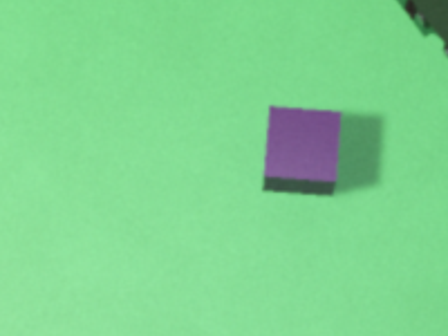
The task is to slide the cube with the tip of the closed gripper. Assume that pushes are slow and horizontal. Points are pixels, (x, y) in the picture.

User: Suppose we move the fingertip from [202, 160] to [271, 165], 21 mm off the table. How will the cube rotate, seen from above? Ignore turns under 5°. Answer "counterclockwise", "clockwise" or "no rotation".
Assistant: counterclockwise
